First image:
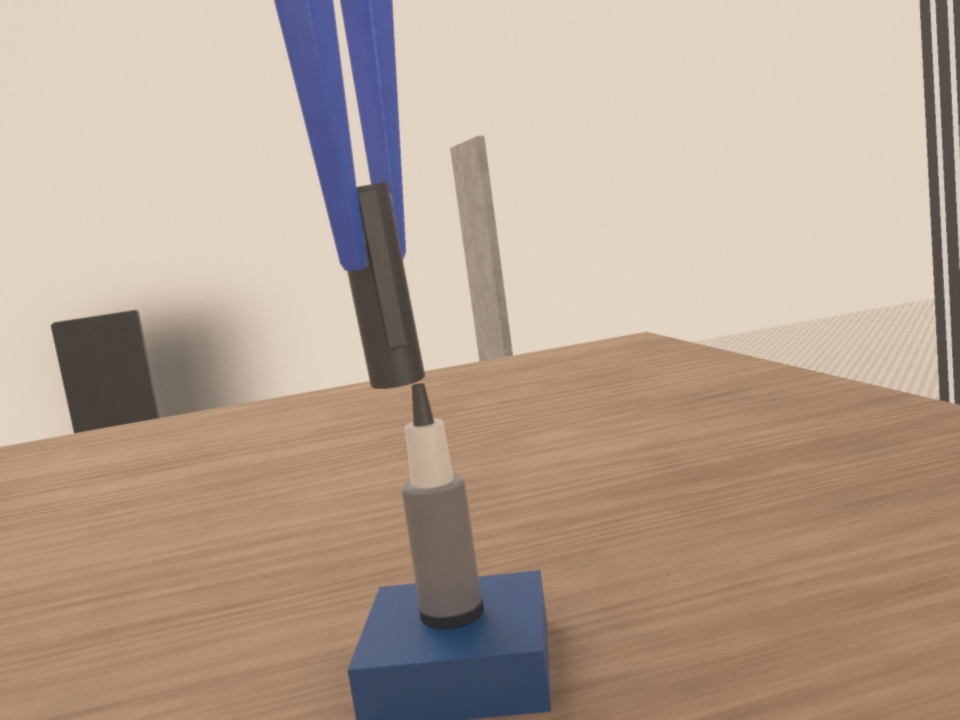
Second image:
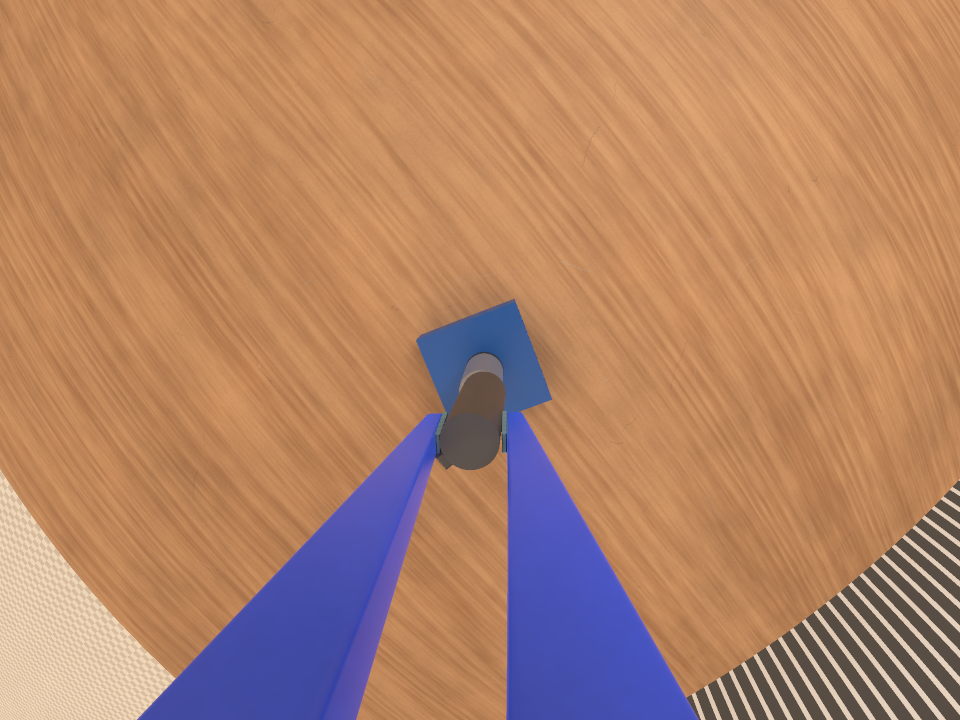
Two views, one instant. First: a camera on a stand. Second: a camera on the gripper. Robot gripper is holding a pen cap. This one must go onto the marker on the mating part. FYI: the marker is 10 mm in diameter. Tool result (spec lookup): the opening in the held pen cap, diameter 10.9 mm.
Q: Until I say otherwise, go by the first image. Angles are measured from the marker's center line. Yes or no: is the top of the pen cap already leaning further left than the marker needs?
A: yes
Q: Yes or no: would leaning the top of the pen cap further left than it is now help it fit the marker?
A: no
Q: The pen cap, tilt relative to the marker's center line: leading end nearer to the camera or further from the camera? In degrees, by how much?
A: 0°
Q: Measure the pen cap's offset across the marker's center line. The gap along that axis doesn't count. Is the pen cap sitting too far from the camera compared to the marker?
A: Yes
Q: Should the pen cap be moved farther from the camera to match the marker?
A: No
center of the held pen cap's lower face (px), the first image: [398, 381]
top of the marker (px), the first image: [418, 384]
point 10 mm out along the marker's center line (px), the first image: [411, 341]
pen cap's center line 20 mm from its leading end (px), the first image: [381, 298]
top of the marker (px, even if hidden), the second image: [477, 412]
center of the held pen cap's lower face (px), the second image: [483, 392]
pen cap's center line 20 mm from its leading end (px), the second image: [478, 410]
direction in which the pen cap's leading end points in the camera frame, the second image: [0.08, -0.17, 0.98]
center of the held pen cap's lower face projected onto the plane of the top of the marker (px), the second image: [483, 392]
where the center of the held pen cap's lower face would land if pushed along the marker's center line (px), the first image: [398, 383]
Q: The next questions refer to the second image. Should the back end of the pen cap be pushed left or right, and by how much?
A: Right, 2°
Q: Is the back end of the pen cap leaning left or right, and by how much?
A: Left, 2°
